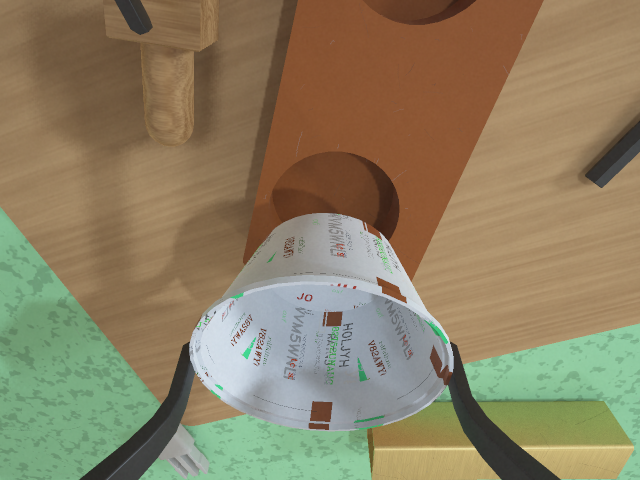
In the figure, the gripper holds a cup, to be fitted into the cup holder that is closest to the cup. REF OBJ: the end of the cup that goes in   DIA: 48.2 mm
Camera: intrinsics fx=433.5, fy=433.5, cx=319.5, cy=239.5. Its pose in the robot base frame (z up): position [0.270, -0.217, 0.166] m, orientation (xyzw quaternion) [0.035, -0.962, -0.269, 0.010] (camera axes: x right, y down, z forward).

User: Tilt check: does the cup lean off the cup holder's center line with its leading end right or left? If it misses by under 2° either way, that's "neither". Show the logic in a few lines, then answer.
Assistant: Leading end at [326, 267]
30 mm back along its center line: [321, 338]
If it were straight, that would be at [327, 326]
The difference has a component of 6.7 px left
At about 3.39 px/mm, that's 6.7 / 3.39 = 2.0 mm
Its tail end leans asin(2.0 / 30) = 4° that way, so its leading end points right
So: right

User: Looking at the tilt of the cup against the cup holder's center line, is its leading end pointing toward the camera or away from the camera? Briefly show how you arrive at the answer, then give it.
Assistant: If it were straight, the cup would be seen about 35° from end-on
It's seen about 45° from end-on
Its tail end leans 45 - 35 = 10° away from the camera, so its leading end points toward the camera
So: toward

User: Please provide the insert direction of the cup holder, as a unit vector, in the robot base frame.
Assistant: [0.00, 0.00, -1.00]

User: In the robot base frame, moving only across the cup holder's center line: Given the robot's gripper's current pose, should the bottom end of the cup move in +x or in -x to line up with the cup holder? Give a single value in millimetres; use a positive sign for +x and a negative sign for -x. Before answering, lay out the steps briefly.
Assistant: Move right ≈ 3.4 mm, along [-0.99, -0.12, 0.00]
Move away from the camera ≈ -8.9 mm, along [-0.12, 0.99, 0.00]
x: 3.4 × -0.99 + -8.9 × -0.12 = -2.3 mm
So: -2.3

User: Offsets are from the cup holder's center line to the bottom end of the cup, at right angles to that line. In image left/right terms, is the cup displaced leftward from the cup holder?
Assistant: Yes

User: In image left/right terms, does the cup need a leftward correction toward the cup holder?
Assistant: No

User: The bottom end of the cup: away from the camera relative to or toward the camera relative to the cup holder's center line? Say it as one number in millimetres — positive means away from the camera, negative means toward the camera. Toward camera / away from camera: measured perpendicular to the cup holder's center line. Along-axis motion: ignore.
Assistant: 8.9

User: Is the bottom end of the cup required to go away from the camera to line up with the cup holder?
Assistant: no

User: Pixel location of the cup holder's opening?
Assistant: [333, 214]

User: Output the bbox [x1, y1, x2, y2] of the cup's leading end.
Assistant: [258, 213, 396, 311]

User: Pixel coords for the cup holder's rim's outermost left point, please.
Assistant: [268, 216]

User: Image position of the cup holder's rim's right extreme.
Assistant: [399, 211]

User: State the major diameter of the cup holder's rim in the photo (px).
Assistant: 131

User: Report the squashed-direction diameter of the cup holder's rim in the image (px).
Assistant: 116

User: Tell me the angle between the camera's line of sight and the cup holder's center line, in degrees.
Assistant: 28

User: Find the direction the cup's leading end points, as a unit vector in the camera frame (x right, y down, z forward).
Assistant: [0.06, -0.66, 0.75]

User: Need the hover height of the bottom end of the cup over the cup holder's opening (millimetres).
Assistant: 22.6

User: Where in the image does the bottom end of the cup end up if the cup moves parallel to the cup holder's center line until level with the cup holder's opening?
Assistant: [325, 234]
